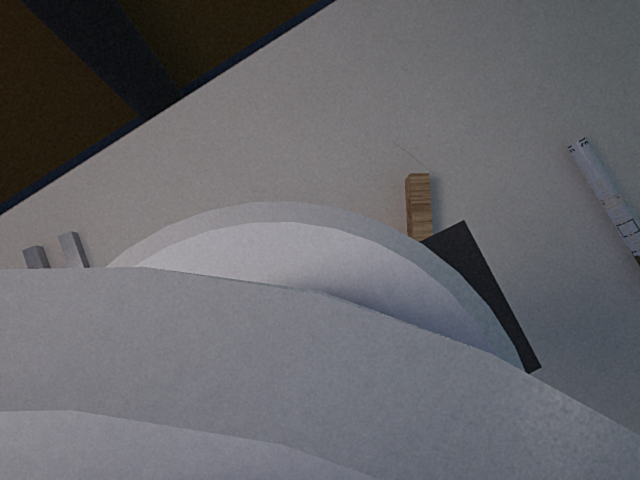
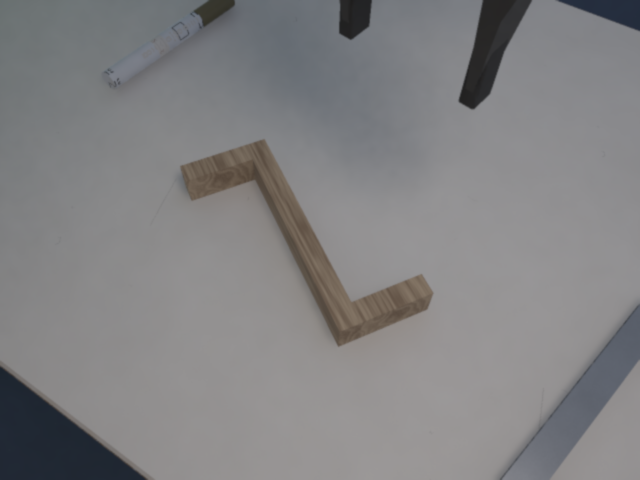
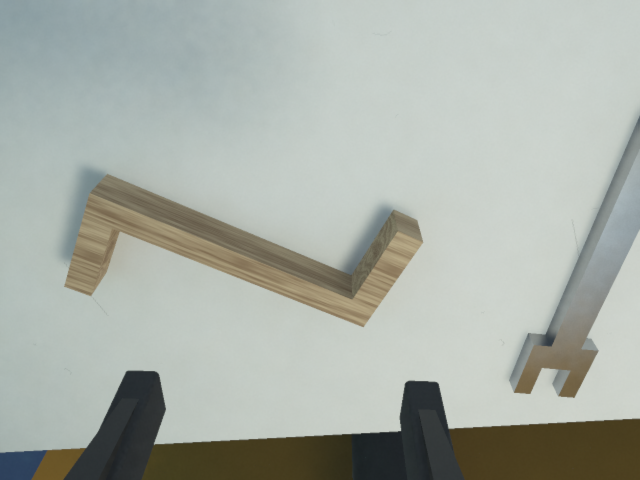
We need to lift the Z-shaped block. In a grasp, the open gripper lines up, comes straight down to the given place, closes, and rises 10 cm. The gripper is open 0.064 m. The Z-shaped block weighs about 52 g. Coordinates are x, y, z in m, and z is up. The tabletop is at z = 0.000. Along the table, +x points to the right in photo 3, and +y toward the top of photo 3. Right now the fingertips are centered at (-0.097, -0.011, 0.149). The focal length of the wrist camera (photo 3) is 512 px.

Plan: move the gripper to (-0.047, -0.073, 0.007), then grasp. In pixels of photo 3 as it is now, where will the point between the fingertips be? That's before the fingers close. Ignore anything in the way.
(398, 276)

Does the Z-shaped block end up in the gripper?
No.
